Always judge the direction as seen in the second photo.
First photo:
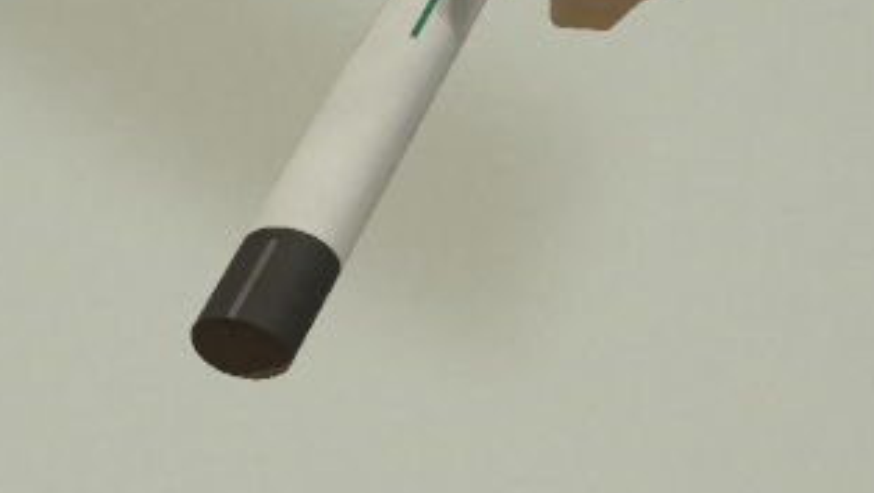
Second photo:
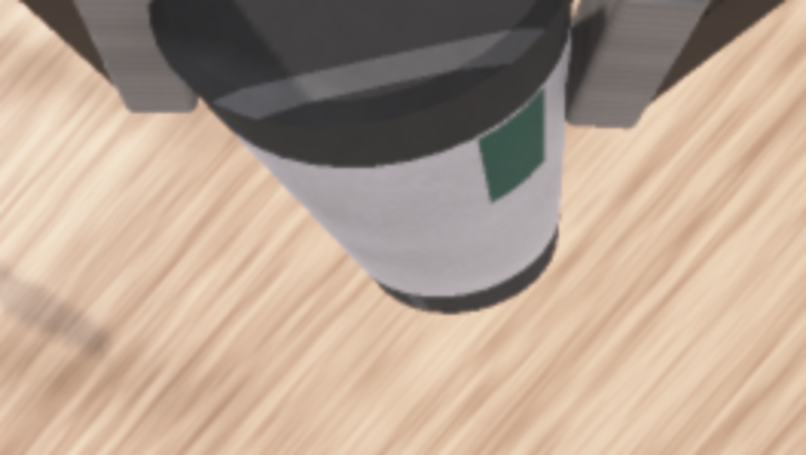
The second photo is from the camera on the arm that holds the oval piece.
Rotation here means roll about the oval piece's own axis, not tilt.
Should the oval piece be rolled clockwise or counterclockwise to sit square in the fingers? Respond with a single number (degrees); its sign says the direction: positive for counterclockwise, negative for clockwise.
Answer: -13.3
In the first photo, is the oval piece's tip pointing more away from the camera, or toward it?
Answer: Toward
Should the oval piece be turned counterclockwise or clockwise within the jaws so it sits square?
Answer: Clockwise
